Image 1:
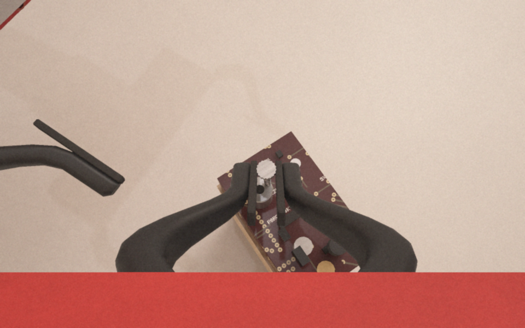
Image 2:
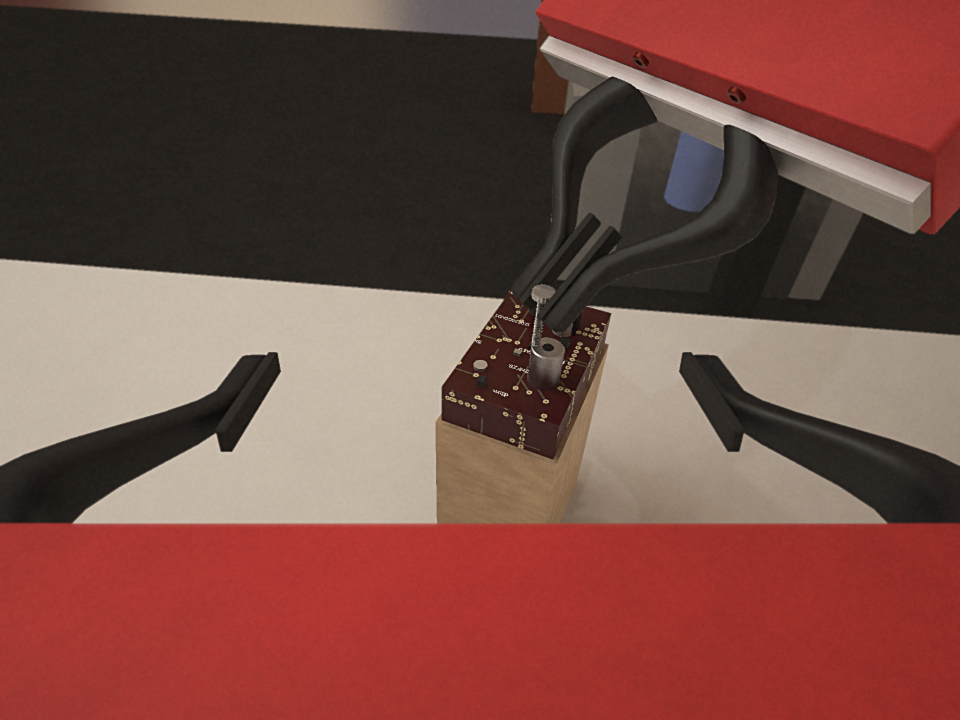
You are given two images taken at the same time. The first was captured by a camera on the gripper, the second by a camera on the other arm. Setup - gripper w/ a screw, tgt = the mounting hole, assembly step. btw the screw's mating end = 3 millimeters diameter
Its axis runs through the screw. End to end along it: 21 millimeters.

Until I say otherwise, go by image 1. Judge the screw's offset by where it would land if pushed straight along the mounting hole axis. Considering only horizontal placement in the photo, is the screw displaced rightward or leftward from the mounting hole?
It's displaced rightward.
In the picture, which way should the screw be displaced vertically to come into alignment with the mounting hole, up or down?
Down
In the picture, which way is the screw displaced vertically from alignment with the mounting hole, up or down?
Up
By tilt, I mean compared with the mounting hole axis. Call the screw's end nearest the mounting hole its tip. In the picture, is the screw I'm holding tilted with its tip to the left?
No
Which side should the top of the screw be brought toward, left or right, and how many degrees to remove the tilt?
Right, 2°
